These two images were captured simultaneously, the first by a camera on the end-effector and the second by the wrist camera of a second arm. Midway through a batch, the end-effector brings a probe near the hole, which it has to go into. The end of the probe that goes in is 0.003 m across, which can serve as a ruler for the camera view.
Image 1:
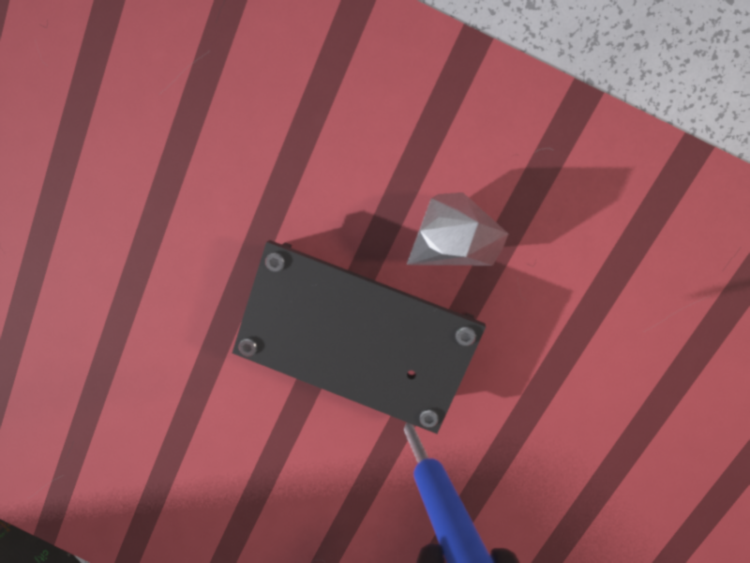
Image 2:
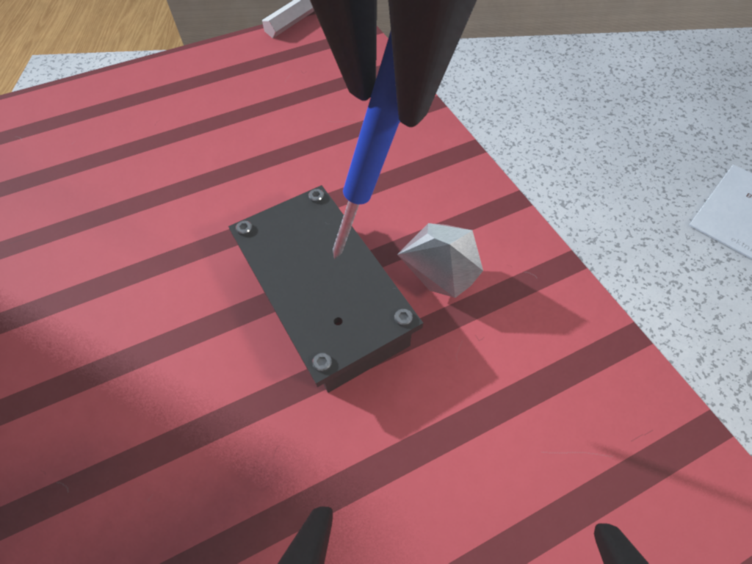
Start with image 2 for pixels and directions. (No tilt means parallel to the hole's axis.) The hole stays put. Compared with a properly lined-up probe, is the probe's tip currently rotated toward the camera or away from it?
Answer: The tip is rotated 5° away from the camera.
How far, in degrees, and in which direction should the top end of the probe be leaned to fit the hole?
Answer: 15° to the left
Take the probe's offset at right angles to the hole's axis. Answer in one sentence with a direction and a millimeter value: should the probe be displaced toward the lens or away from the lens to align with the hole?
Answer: It should be displaced 1.1 mm toward the lens.
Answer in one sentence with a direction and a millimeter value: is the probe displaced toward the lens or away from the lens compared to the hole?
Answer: It is displaced 1.1 mm away from the lens.
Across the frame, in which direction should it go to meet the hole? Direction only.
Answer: left
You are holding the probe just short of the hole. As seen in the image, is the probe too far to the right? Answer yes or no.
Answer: Yes
